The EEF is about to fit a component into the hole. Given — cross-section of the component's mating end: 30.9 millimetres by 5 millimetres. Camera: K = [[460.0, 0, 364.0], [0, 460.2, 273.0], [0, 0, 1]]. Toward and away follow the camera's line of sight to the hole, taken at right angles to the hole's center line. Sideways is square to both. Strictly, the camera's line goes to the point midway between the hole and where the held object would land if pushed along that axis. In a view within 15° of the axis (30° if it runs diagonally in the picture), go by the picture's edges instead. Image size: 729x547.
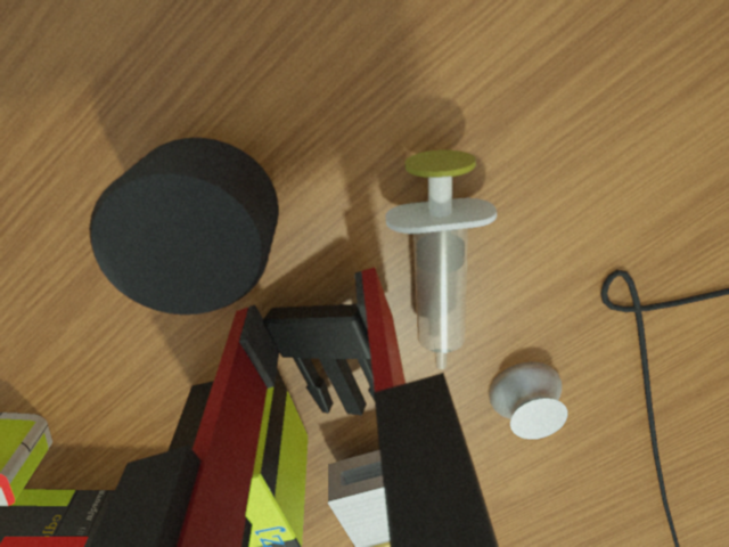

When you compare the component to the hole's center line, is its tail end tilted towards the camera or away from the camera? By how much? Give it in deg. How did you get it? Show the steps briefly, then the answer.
If it were straight, the component would be seen about 45° from end-on
It's seen about 45° from end-on
Its tail end leans 45 - 45 = 0°
Answer: 0°

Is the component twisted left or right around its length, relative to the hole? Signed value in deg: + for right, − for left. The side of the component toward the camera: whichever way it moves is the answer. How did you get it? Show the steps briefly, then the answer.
Across its leading end, its midline runs from (324, 407) to (393, 412)
Matched to the hole, that would run from (321, 420) to (394, 399)
So it's rolled about 24° left
Answer: -24

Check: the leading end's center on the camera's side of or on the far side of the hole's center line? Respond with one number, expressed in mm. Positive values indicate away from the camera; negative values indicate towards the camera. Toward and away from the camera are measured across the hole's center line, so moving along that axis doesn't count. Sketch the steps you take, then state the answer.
Leading end at (357, 409), hole at (379, 468)
Gap along the axis ≈ 29.9 mm
Pushed straight in, it lands at (382, 460)
Its miss has a component of 5.8 px away from the camera
Scale that way ≈ 2.16 px/mm
Offset = 5.8 / 2.16 = 2.7 mm
Answer: 2.7

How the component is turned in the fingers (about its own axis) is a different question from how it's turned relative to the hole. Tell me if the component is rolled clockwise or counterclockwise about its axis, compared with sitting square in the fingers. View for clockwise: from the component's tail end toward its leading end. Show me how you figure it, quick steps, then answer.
Across its leading end, its midline runs from (324, 407) to (393, 412)
Square in the fingers, that would run from (321, 420) to (394, 399)
So it's rolled about 24° clockwise
Answer: clockwise

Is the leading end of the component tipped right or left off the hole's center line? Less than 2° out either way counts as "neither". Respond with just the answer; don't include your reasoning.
neither
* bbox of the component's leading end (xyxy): [321, 402, 395, 418]
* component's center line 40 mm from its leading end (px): (316, 325)
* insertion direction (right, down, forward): [0.31, 0.81, 0.50]
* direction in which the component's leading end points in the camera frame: [0.31, 0.81, 0.50]
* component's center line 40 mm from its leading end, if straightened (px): (316, 325)
